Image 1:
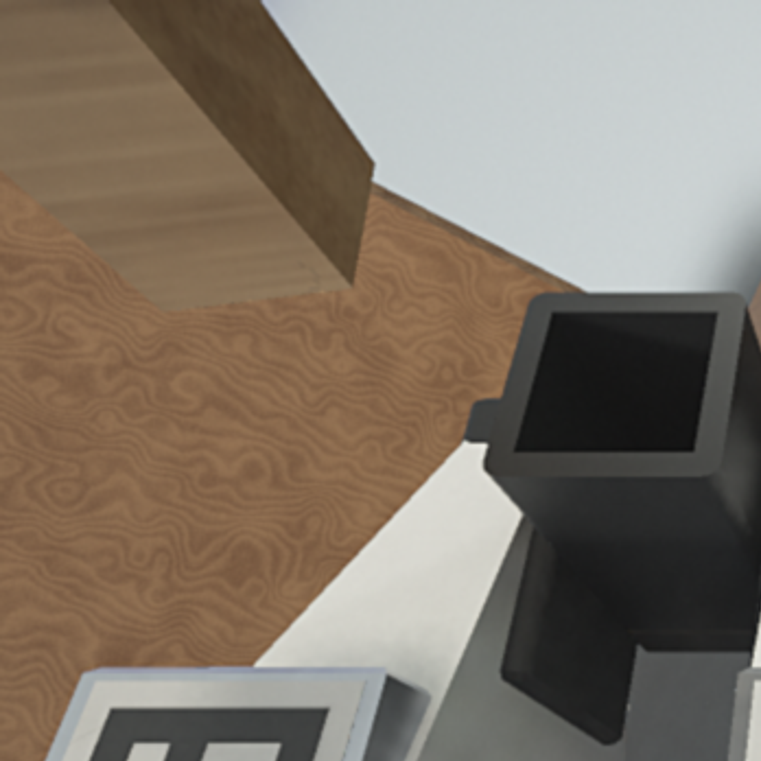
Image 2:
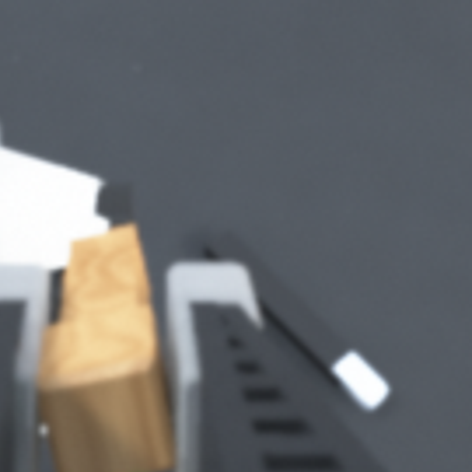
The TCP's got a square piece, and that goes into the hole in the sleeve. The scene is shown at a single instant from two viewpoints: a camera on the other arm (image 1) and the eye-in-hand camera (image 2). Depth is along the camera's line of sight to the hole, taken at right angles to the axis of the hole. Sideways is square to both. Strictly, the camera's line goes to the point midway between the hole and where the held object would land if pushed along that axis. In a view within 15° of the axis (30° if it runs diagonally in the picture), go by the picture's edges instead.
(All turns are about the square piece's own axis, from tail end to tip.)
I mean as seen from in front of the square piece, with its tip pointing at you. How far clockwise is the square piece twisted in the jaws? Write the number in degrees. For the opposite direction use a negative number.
13.3

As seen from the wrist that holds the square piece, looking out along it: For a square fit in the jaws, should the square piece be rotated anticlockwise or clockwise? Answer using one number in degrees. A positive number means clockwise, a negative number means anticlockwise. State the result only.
13.3
